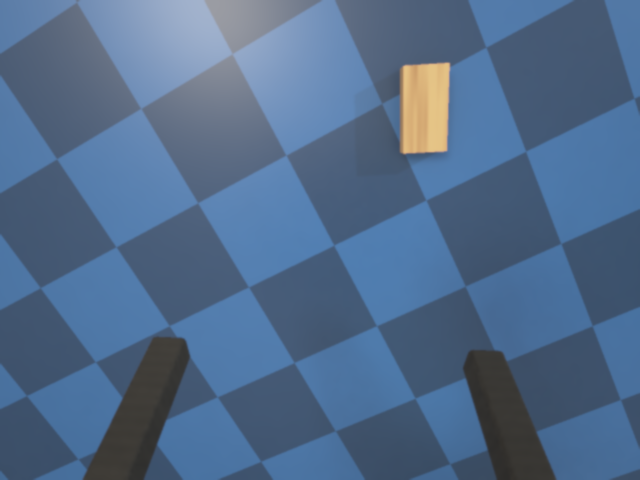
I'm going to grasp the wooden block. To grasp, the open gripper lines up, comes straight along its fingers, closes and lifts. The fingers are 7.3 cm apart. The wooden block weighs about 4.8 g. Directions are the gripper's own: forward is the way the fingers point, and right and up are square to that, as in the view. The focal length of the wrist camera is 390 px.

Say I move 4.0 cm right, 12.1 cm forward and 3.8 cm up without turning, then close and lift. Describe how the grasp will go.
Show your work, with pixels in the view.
Open fingertips: (343, 85) and (503, 89)
Their height above the table: 0.7 cm
Way in: clear.
The fingers overlap it by 0.5 cm from their tips.
Width at the pads: 1.9 cm
Once gripped, the pads press on it about 5° from head-on.
Weight: about 4.8 g
Center of mass: (423, 110)
The pads can hold that.
Answer: It's held firmly, and lifts cleanly.
